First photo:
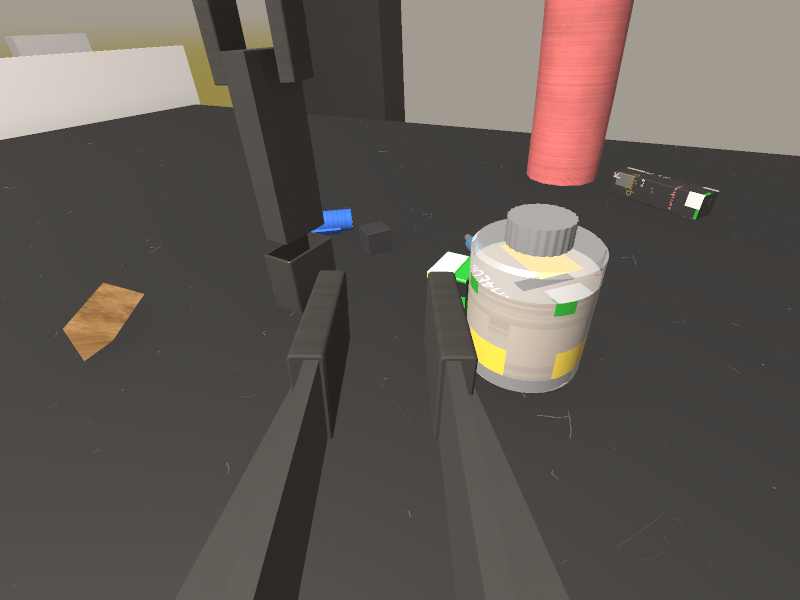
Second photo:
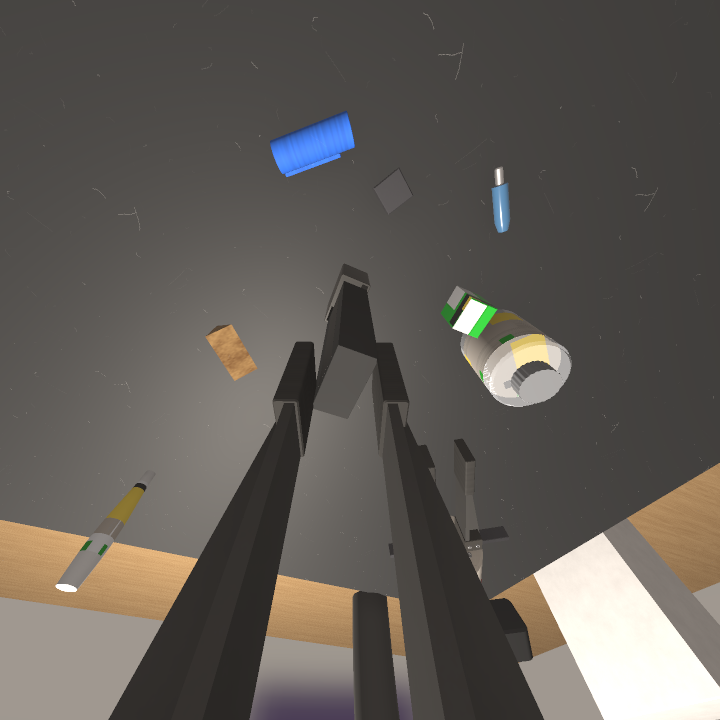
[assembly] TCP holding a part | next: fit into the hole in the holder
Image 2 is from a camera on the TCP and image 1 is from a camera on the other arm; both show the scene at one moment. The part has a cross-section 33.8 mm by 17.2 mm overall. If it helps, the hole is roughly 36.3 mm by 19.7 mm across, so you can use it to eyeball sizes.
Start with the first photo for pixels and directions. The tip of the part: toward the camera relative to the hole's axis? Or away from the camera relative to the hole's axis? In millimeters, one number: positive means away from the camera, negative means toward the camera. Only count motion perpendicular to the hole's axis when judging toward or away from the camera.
0.8
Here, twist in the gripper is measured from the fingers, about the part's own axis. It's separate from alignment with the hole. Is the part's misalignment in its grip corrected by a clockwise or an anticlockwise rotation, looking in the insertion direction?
Anticlockwise
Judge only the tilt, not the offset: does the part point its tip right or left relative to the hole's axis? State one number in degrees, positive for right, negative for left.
0
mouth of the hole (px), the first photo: (298, 245)
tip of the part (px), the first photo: (296, 231)
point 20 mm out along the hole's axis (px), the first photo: (292, 216)
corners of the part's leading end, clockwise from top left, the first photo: (266, 239), (304, 219), (324, 224), (287, 245)
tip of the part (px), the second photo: (346, 307)
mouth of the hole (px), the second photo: (346, 304)
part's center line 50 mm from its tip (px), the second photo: (345, 336)
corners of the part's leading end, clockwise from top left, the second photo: (343, 280), (366, 290), (348, 331), (327, 323)
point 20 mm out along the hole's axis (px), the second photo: (346, 313)
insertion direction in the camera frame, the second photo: [0.00, -0.51, 0.86]
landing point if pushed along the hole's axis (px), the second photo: (346, 302)
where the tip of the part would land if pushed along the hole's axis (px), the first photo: (299, 244)
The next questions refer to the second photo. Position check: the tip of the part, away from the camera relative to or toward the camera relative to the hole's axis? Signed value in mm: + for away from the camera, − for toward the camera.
-0.8
